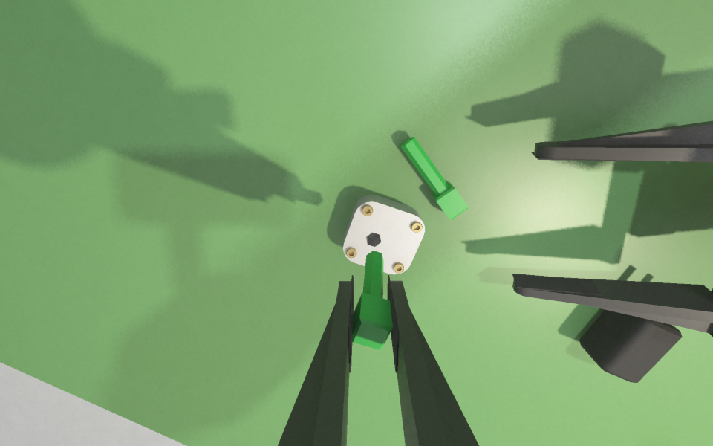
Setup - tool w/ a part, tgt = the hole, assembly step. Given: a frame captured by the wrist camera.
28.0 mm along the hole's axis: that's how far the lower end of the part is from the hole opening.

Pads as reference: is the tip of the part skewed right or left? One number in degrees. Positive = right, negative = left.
4
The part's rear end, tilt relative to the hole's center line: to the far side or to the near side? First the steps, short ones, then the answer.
If it were straight, the part would be seen about 26° from end-on
It's seen about 34° from end-on
Its rear end leans 34 - 26 = 8° to the far side, so its tip points to the near side
Answer: far side
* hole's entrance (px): (373, 239)
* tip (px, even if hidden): (375, 257)
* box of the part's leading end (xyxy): [368, 251, 382, 263]
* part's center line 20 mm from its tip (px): (373, 285)
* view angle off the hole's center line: 23°
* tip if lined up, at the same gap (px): (375, 264)
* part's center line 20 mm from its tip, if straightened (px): (376, 279)
